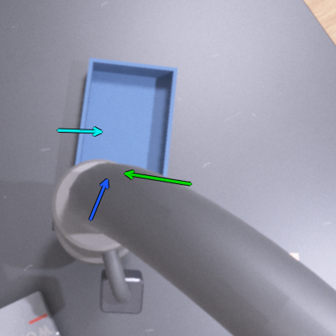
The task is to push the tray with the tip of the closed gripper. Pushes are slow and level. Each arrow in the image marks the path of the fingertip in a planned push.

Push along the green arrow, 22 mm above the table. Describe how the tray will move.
It slides, and turns clockwise by about 25° (seen from above).
